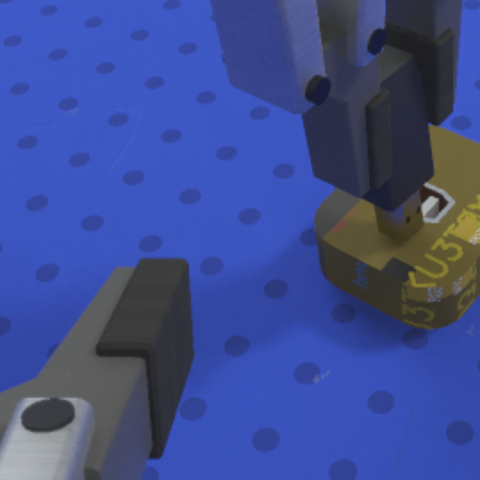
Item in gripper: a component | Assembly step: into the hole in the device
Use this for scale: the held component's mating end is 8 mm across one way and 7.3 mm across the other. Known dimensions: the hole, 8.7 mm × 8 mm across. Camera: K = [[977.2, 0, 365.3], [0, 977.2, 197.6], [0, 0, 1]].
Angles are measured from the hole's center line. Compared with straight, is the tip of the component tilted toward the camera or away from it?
The tip is tilted 4° toward the camera.

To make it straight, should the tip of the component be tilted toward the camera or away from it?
The tip should be tilted 4° away from the camera.

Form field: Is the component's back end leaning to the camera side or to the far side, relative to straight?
The back end leans 4° to the far side.

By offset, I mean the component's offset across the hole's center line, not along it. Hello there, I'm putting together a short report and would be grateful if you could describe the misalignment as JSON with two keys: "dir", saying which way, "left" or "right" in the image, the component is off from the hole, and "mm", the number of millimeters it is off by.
{"dir": "left", "mm": 5.3}

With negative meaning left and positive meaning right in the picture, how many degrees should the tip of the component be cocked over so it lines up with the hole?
-6°

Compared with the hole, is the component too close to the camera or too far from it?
Too close

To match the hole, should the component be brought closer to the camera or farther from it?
Farther

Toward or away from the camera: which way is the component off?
Toward the camera
